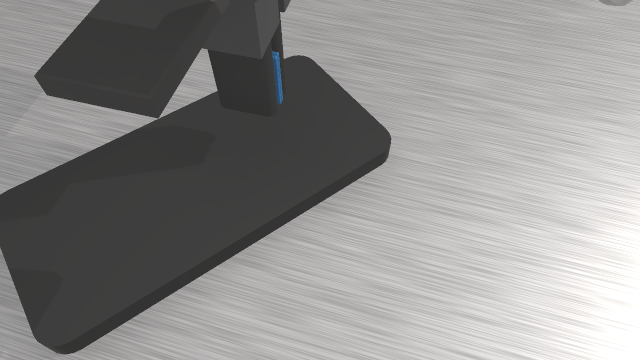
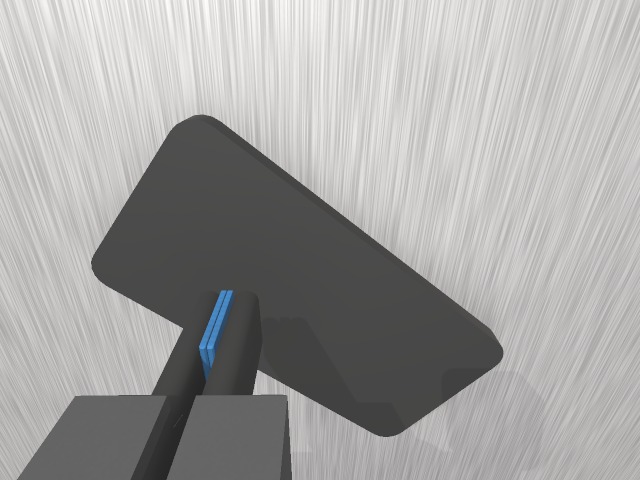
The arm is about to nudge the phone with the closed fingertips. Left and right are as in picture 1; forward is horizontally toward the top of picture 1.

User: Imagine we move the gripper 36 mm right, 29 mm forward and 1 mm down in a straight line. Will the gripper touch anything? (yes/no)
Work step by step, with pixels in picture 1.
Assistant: Path of the gripper's tip: [253, 96] to [348, 46]
Height above the table: 31 mm to 30 mm
Nothing is in the way.
Answer: no
